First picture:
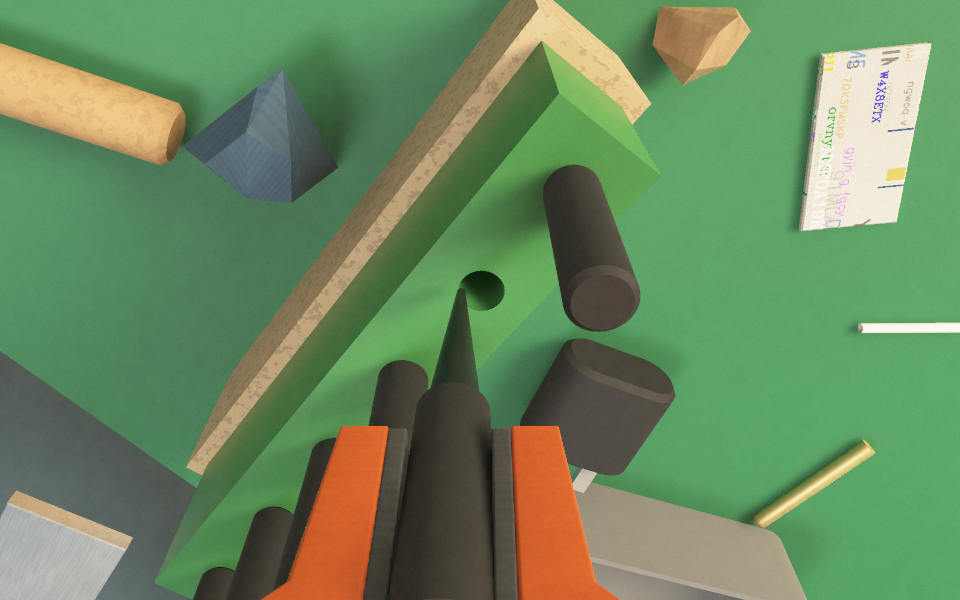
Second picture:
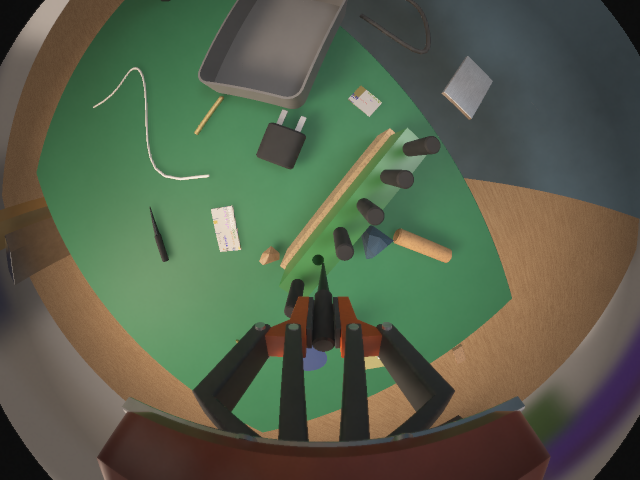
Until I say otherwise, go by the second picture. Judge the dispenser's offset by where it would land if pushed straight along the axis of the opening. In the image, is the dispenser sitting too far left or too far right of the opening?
Right

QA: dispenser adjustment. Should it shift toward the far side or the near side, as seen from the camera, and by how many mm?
Near side, 2 mm

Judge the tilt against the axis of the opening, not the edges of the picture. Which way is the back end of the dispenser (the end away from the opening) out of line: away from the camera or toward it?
Away from the camera

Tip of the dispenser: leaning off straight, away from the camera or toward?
Toward

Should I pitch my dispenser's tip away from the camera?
Yes.
